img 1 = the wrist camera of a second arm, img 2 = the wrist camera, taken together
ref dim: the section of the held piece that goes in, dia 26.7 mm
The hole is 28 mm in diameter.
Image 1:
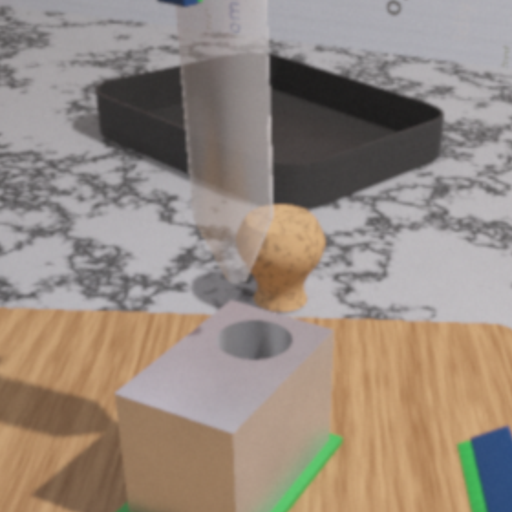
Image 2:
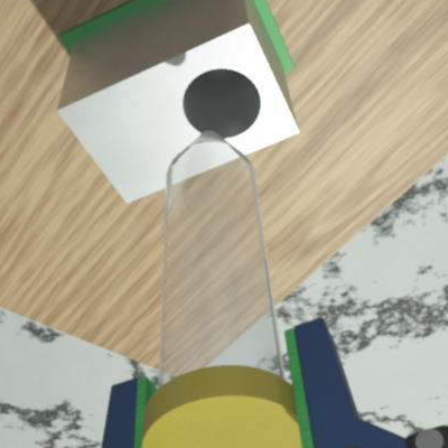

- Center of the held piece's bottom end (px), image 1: [237, 279]
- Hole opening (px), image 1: [254, 339]
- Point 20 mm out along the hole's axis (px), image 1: [254, 292]
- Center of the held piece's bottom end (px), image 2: [209, 139]
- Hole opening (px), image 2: [222, 104]
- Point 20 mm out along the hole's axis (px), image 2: [225, 135]
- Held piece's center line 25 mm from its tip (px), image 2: [211, 183]
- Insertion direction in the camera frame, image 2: [-0.12, -0.69, 0.71]
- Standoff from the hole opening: 26 mm
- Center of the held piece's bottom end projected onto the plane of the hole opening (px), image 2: [206, 99]
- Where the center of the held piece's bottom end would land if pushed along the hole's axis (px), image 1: [238, 341]
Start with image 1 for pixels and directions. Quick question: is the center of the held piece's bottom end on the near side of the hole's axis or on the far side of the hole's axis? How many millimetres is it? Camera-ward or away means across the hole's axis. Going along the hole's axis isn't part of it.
Near side, 1 mm
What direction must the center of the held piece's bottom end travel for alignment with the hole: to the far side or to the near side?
Far side
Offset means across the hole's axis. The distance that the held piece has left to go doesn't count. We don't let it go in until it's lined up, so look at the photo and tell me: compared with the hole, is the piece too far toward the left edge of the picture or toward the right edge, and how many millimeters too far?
Toward the left edge, 6 mm
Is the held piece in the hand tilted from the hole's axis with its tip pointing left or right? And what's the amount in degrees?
Right, 1°
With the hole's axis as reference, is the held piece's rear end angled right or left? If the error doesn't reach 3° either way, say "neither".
neither
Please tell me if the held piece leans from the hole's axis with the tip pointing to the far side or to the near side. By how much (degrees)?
Near side, 2°
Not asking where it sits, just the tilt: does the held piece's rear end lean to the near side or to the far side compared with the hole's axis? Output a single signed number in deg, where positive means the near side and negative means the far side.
-2
